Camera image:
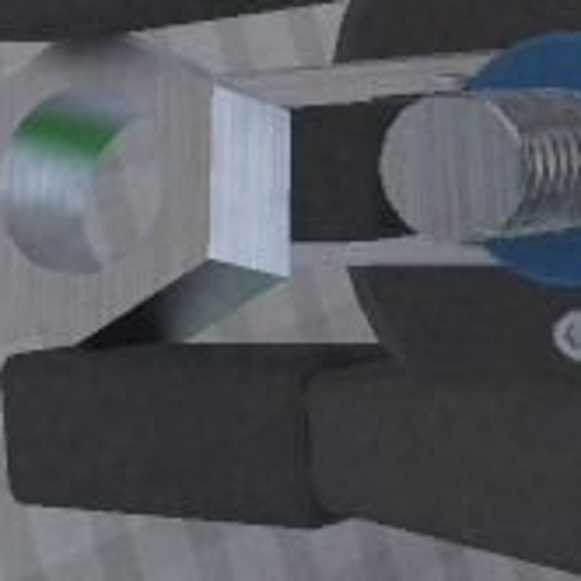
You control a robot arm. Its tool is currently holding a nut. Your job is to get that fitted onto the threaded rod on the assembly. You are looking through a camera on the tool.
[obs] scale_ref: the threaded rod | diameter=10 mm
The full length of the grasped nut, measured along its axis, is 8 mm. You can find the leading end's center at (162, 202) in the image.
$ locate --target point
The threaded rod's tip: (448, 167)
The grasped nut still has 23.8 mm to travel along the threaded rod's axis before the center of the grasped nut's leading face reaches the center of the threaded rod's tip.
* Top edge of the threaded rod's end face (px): (441, 93)
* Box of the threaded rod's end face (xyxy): [378, 93, 524, 242]
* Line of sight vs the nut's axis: 33°
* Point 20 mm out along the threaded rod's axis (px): (270, 180)
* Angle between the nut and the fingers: 86°
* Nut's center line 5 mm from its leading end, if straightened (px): (109, 206)
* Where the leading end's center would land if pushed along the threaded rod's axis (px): (380, 184)

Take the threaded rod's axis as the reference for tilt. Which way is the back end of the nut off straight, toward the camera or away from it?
Toward the camera, by 4°.

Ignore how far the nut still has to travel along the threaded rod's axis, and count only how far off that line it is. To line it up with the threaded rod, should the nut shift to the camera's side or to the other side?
the camera's side

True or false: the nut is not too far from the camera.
False

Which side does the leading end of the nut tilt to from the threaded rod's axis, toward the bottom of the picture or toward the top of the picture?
Down
